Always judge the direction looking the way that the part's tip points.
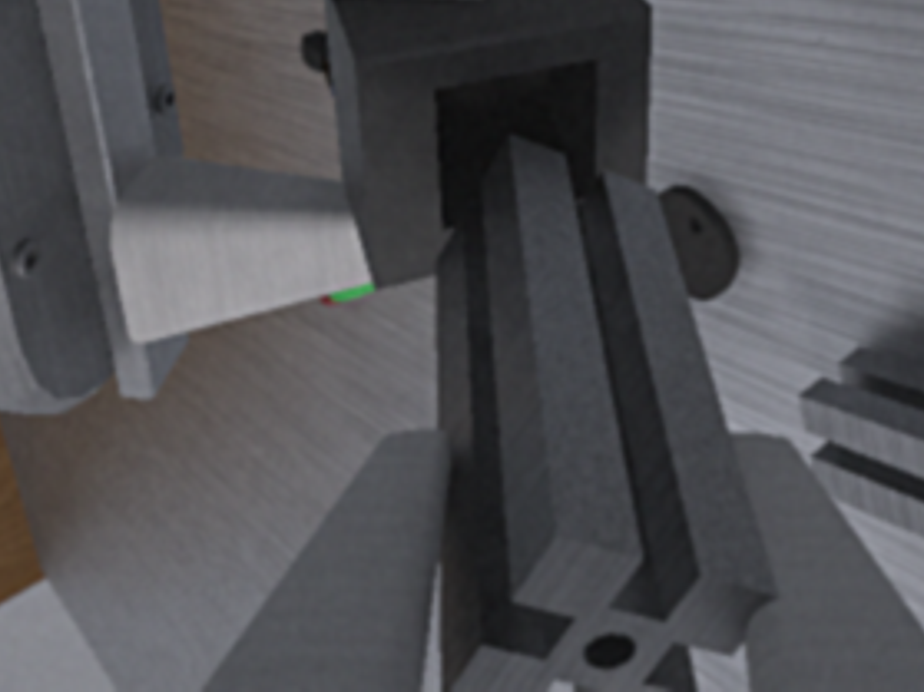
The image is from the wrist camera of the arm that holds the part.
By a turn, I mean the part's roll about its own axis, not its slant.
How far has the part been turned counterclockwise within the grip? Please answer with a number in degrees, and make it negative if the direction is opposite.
-28
